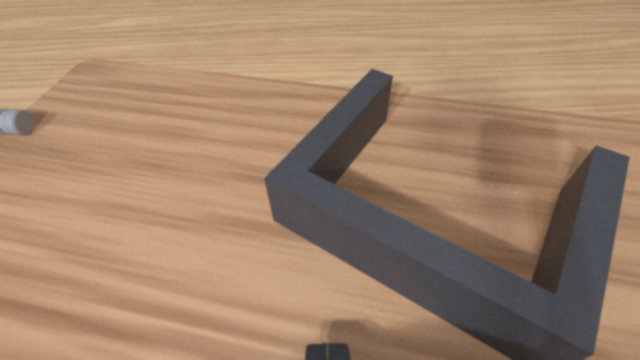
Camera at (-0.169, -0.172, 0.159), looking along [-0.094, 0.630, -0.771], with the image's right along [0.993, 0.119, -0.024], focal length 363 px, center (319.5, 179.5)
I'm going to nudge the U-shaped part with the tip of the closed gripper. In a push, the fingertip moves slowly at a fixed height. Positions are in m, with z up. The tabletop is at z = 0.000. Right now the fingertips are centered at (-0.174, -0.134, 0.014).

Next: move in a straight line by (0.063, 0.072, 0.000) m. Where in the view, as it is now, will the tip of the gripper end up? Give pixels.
(473, 205)

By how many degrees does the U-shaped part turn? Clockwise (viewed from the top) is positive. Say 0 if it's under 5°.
-26

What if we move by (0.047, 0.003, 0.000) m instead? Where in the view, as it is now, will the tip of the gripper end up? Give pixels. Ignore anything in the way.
(454, 353)

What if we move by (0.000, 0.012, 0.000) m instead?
(330, 317)

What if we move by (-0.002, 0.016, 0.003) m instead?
(325, 302)
